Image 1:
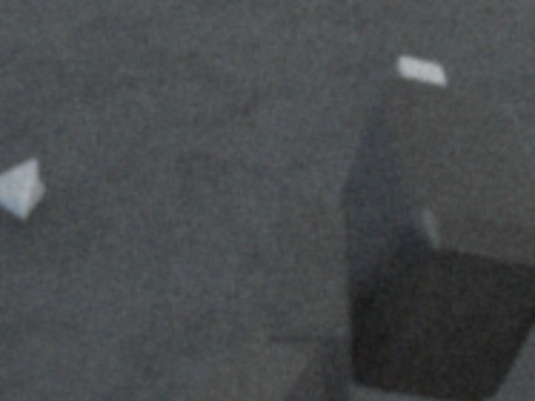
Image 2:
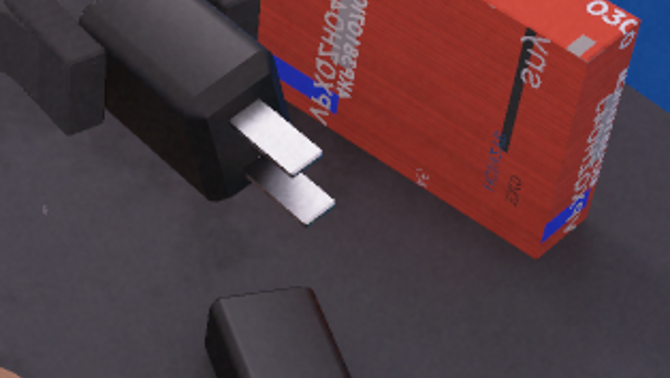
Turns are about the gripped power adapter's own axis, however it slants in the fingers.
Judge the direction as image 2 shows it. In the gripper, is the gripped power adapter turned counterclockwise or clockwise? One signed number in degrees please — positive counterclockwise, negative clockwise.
+17
